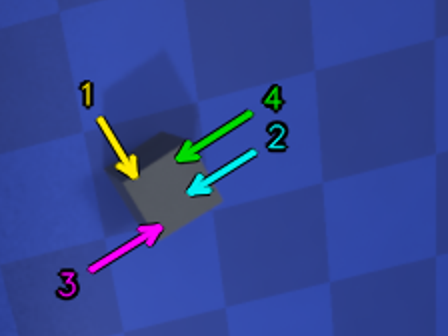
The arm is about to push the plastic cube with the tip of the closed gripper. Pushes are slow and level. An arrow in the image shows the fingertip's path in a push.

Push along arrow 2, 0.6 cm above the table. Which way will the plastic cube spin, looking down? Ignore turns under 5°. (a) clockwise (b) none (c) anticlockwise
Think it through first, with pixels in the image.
The push goes from [253, 152] to [190, 191].
In the image, it goes mostly left.
The center of mass is at [160, 184]. Projected to the push's height, it's at [154, 180].
The push's line passes below the center of mass.
Pushing left, below the center of mass, turns it clockwise.
Answer: a
